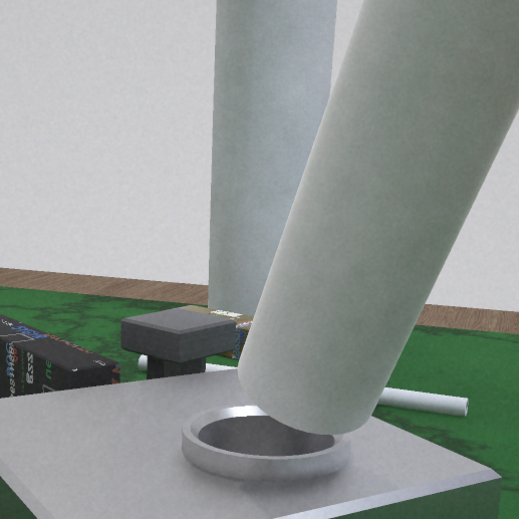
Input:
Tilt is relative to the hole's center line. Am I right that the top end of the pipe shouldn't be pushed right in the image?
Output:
Yes
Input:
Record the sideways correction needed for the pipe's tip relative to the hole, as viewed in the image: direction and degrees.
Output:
Right, 15°
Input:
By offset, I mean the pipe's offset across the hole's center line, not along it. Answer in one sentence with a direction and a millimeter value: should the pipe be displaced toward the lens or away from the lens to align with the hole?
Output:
It should be displaced 12 mm away from the lens.
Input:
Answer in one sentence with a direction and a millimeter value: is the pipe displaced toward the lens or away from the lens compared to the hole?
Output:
It is displaced 12 mm toward the lens.
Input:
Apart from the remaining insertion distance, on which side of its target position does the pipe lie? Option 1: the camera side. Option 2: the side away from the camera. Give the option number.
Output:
1
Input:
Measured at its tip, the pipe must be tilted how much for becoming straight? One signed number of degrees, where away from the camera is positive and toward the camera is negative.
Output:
-23°
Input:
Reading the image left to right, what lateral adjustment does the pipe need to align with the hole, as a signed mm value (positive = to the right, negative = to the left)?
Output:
-9 mm
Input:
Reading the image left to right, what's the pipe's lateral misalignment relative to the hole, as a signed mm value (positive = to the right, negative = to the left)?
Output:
+9 mm
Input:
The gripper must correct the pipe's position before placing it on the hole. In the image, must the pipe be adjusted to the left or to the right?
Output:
To the left
